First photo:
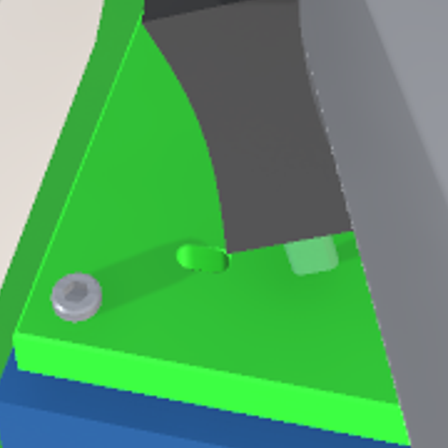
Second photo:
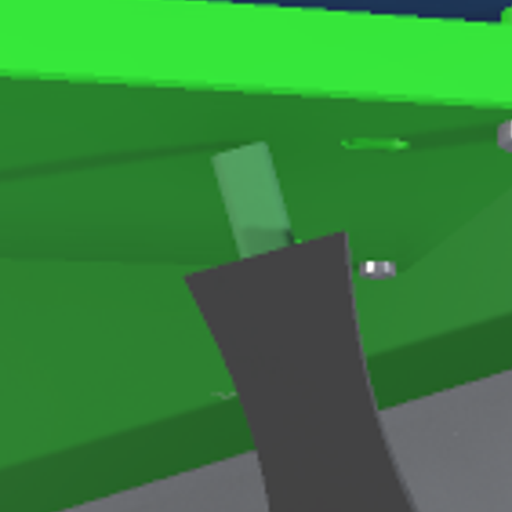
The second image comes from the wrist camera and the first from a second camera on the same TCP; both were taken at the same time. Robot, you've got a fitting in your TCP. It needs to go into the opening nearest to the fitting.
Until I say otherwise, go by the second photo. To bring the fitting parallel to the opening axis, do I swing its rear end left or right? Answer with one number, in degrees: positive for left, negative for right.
15
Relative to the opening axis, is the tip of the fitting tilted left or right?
left
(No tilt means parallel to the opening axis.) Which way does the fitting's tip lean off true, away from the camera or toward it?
Toward
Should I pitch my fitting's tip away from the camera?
Yes.
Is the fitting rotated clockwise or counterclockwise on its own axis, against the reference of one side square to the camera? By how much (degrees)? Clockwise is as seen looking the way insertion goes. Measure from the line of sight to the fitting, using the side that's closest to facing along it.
Hard to tell from this view: probably between 10 deg clockwise and 19 deg counterclockwise. A closer look or another angle would help.
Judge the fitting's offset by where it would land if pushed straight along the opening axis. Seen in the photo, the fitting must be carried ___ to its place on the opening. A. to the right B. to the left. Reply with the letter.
A
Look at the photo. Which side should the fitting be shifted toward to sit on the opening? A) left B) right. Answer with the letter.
B
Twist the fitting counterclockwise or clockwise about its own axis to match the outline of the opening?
clockwise
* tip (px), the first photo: (315, 265)
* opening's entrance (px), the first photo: (203, 258)
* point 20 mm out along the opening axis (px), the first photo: (199, 138)
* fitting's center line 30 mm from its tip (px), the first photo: (246, 50)
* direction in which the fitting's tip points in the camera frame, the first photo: [0.26, 0.84, 0.47]
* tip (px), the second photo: (238, 149)
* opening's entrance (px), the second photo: (375, 144)
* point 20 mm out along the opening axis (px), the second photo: (377, 364)
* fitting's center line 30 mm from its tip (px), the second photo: (329, 465)
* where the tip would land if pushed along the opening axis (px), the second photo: (238, 140)
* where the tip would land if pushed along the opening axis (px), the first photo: (315, 269)
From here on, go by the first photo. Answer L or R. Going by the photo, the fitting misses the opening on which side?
R
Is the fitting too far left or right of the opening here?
right
